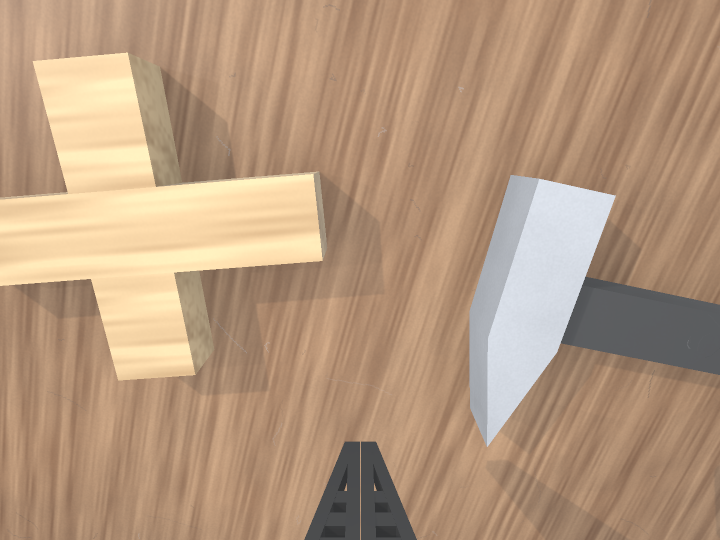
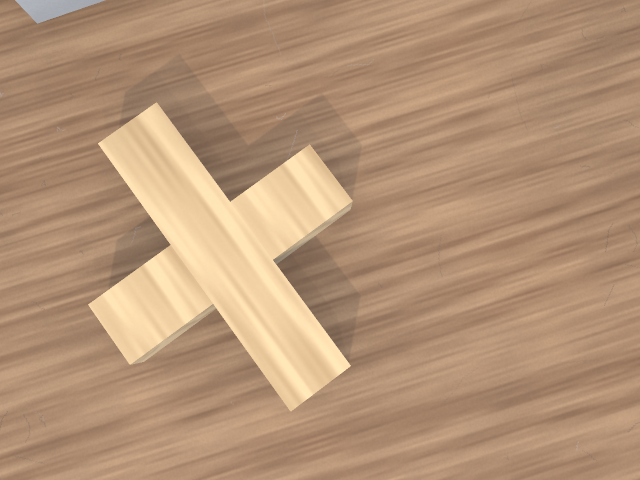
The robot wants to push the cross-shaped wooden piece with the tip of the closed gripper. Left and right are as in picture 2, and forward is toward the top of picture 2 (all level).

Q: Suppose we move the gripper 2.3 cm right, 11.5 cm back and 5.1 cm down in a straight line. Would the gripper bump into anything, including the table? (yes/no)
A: yes
